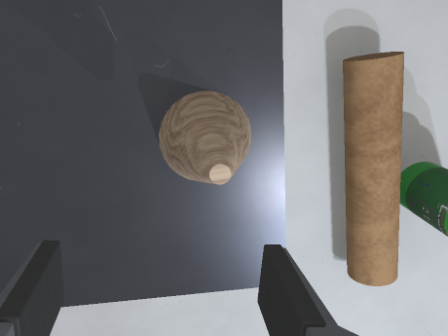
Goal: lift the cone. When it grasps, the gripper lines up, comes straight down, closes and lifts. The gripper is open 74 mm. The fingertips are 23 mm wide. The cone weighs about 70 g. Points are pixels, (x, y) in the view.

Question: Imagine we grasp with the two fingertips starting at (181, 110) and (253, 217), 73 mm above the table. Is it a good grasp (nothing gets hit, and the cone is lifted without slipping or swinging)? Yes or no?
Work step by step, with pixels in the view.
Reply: Way in: clear.
The fingers overlap it by 10 mm from their tips.
Width at the pads: 16 mm
Once gripped, the pads press on it about 20° from head-on.
Weight: about 70 g
Center of mass: (208, 146), 0 mm horizontally from the middle of where it's gripped
The pads can hold that.
Answer: Yes
